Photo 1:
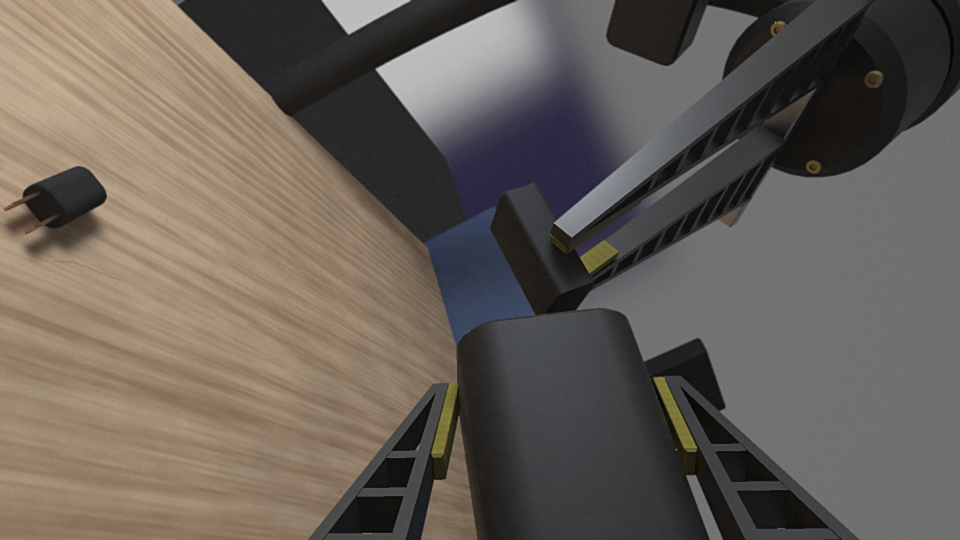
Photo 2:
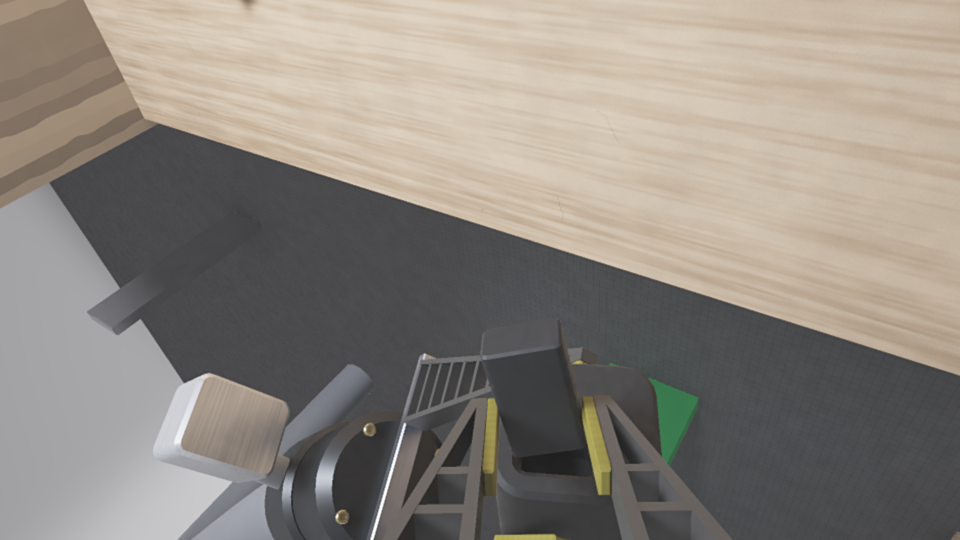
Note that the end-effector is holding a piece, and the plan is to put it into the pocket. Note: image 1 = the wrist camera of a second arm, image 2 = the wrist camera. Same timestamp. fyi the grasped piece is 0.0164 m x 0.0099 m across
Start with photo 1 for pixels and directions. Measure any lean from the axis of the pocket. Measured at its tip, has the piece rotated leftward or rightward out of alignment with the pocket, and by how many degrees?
Rightward, 12°
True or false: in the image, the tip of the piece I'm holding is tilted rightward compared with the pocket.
True
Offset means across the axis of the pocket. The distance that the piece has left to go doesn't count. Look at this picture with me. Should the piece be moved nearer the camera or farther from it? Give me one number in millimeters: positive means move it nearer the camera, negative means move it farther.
-1.2 mm
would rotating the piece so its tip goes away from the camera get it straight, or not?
no
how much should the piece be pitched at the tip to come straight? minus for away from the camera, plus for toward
+17°
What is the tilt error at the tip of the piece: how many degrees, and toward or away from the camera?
17° away from the camera
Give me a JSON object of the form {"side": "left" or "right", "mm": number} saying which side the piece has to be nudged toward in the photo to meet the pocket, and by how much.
{"side": "left", "mm": 2.6}
